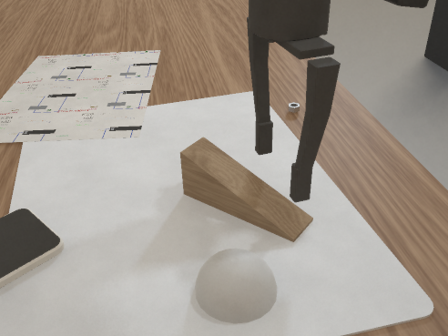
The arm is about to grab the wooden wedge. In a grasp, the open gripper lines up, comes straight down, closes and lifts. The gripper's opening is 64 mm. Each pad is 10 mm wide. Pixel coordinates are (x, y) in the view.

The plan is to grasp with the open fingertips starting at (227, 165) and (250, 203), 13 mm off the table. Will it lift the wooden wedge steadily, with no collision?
No
